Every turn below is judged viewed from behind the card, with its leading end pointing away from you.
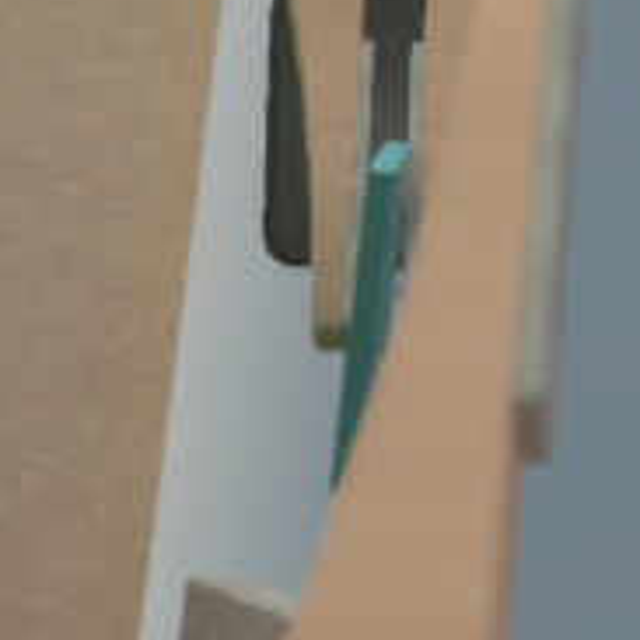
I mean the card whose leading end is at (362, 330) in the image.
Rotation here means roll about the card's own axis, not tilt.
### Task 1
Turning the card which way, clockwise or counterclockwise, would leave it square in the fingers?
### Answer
clockwise
